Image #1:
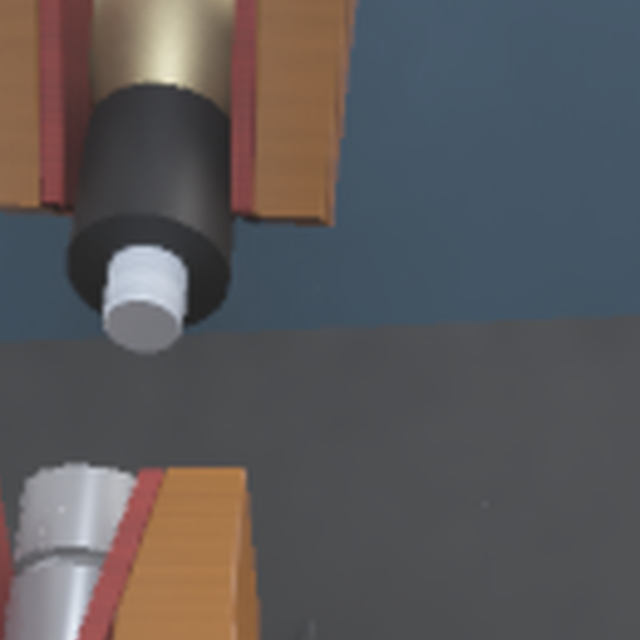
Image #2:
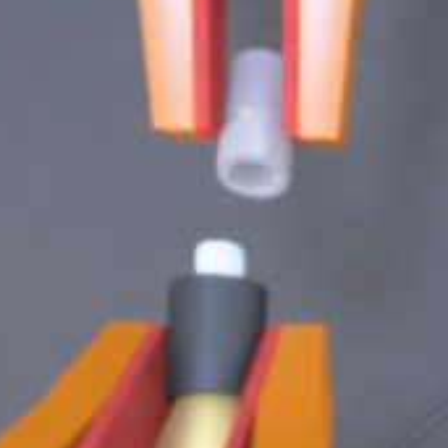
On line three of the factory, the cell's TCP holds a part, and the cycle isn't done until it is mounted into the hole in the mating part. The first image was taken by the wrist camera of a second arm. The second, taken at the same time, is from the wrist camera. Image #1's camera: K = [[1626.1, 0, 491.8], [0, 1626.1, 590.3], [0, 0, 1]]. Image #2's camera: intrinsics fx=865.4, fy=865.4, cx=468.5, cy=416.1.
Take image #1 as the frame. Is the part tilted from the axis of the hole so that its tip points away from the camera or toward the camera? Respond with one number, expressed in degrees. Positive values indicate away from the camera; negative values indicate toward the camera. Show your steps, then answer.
Tip at (142, 326)
30 mm back along its center line: (167, 113)
If it were straight, that would be at (169, 76)
The difference has a component of 34.0 px away from the camera
At about 6.65 px/mm, that's 34.0 / 6.65 = 5.1 mm
Its rear end leans asin(5.1 / 30) = 10° that way, so its tip points toward the camera
=> -10

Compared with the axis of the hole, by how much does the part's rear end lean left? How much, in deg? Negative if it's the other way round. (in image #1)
-1

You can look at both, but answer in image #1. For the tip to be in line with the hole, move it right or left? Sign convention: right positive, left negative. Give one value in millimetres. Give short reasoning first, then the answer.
Tip at (142, 326), hole at (93, 498)
Gap along the axis ≈ 16.6 mm
Pushed straight in, it lands at (125, 484)
Its miss has a component of 30.1 px right
Scale that way ≈ 11.52 px/mm
Offset = 30.1 / 11.52 = 2.6 mm
=> -2.6

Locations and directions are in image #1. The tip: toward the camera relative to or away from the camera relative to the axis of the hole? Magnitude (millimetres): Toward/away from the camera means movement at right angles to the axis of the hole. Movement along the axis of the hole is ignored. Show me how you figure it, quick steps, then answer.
Image #1: tip at (142, 326), hole at (93, 498)
Image #2: tip at (220, 250), hole at (253, 176)
Let g be the gap along the axis, d the offset away from image #1's camera, and s the offset to the right in image #1
s ≈ 2.6 mm
In image #1 it looks 16.4 mm out along the axis: 0.89 g - 0.46 d = 16.4
In image #2 it looks 12.4 mm out along the axis: 0.81 g + 0.52 d + 0.26 s = 12.4
Solving: g = 16.7 mm, d = -3.4 mm
=> toward, 3.4 mm
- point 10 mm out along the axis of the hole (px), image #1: (104, 403)
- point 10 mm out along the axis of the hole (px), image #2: (248, 225)
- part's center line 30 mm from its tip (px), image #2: (214, 431)
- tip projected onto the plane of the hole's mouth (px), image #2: (230, 165)

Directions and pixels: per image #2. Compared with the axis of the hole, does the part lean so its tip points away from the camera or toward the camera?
toward

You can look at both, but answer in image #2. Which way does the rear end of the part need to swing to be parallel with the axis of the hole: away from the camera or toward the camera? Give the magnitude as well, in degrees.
toward, 9°
